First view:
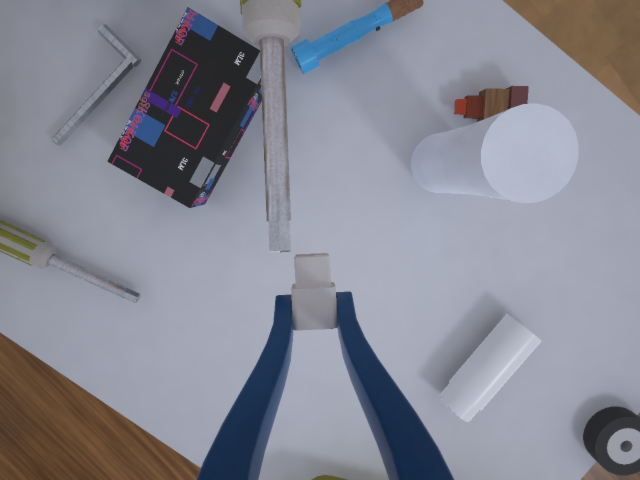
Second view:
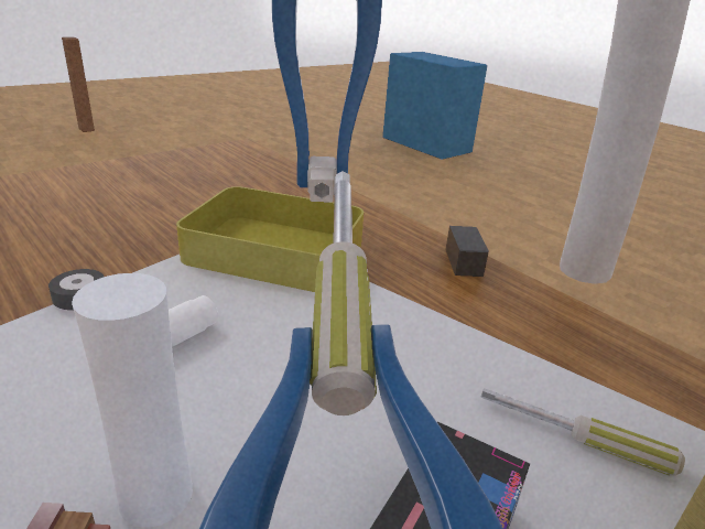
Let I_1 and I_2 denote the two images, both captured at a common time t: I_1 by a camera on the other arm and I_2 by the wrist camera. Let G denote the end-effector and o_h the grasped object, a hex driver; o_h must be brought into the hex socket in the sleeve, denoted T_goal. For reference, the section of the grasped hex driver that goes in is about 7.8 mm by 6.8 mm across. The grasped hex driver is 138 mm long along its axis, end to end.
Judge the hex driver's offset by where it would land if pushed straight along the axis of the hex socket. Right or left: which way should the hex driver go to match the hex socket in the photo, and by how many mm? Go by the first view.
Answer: Right, 10.4 mm
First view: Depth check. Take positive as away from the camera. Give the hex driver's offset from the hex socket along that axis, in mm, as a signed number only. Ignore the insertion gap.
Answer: -8.2
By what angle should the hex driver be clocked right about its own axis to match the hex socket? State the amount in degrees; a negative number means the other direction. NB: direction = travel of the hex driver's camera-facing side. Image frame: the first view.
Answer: -4
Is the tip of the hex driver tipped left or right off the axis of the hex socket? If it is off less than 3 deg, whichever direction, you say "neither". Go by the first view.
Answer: neither
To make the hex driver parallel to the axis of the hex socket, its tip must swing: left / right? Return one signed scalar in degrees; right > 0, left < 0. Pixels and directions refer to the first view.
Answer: 1
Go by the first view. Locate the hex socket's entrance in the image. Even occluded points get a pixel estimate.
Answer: (311, 254)
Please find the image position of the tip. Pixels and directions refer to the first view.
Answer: (280, 251)
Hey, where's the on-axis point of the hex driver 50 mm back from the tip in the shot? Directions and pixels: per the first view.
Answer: (273, 96)
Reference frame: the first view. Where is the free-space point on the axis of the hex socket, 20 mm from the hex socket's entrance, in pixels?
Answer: (308, 195)
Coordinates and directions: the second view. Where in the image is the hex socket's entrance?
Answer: (321, 190)
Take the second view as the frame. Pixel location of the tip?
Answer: (342, 177)
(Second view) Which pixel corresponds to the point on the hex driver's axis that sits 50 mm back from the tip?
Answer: (342, 232)
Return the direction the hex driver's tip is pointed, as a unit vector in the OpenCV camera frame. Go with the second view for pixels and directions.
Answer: [-0.02, -0.59, 0.81]
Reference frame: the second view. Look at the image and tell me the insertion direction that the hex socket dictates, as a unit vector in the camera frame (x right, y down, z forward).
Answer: [-0.03, -0.58, 0.82]
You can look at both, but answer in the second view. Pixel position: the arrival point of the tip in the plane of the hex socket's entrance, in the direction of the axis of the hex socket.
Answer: (342, 176)
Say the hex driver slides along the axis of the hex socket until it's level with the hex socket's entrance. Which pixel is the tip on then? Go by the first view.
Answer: (280, 257)
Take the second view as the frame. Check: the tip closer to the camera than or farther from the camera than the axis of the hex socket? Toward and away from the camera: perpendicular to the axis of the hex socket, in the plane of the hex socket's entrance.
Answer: closer
